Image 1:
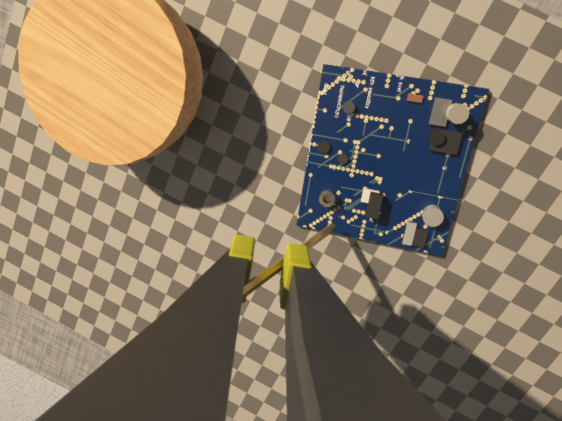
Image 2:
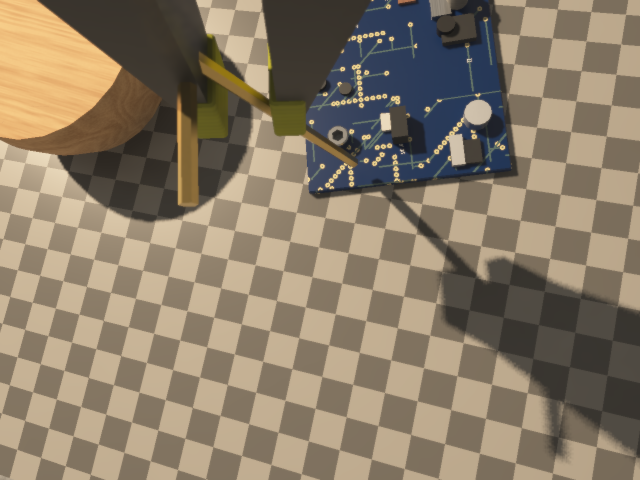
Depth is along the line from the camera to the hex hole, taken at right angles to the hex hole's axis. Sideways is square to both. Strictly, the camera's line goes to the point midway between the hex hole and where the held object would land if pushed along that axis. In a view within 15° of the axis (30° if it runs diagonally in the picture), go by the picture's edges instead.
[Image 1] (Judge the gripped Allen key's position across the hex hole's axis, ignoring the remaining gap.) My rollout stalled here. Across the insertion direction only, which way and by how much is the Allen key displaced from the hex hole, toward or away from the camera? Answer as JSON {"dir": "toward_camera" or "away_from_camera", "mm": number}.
{"dir": "away_from_camera", "mm": 9}

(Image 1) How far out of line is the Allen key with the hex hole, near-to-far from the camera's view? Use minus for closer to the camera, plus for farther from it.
+9 mm

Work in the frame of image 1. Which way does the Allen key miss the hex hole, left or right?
right

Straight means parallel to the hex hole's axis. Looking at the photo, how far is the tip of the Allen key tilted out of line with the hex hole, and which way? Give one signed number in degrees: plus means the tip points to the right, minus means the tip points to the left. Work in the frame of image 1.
15°

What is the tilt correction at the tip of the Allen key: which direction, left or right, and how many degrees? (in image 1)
Left, 15°
